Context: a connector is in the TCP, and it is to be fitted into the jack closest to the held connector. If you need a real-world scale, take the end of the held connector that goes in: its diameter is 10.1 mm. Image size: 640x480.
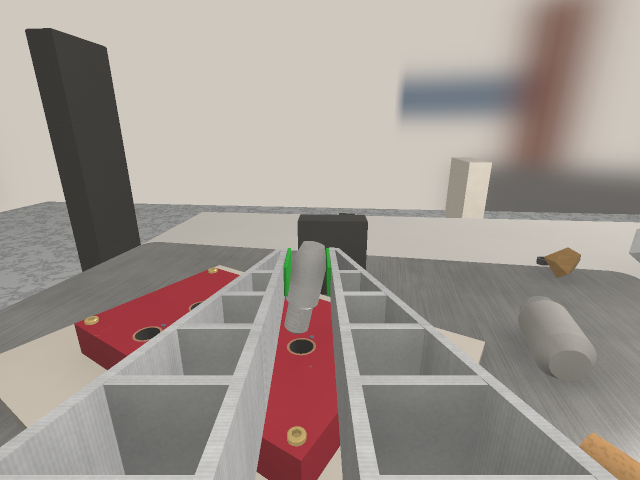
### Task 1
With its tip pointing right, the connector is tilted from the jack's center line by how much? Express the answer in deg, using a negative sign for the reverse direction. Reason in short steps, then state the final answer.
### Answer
Tip at [295, 329]
30 mm back along its center line: [309, 263]
If it were straight, that would be at [294, 262]
The difference has a component of 15.7 px right
At about 2.55 px/mm, that's 15.7 / 2.55 = 6.2 mm
Its top leans asin(6.2 / 30) = 12° that way, so its tip points left
Final answer: -12
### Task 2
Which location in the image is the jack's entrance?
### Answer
[301, 346]
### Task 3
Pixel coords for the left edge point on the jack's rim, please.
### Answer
[289, 346]
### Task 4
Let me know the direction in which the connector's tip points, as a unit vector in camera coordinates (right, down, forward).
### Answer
[-0.21, 0.93, 0.31]
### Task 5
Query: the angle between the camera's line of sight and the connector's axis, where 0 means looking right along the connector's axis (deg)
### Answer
58
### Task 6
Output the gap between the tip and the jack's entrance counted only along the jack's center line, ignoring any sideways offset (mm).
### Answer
8.4
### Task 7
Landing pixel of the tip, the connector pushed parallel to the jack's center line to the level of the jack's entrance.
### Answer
[295, 346]
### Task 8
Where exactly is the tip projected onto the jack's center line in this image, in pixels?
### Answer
[301, 329]
